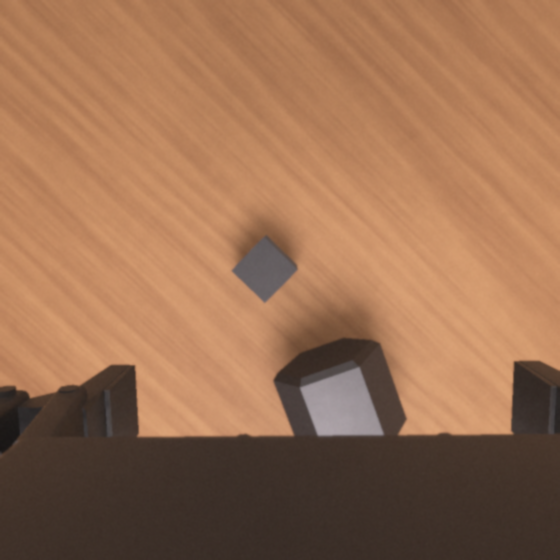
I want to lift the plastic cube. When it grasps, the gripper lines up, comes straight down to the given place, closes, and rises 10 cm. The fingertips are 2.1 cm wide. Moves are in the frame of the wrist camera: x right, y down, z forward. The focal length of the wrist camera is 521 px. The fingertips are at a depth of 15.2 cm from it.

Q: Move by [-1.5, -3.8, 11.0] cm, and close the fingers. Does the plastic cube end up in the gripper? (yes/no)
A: yes
